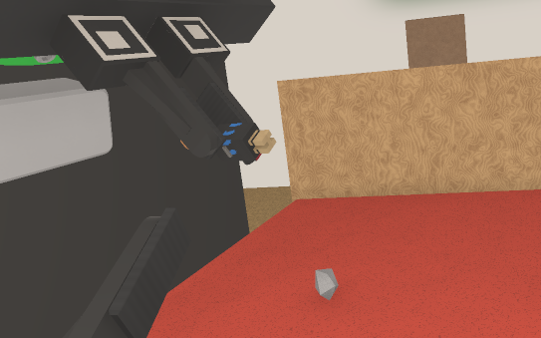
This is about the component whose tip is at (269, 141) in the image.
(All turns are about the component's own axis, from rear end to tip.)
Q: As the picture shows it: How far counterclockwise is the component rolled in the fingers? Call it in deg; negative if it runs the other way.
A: +29
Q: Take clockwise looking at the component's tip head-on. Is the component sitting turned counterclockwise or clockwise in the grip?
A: counterclockwise
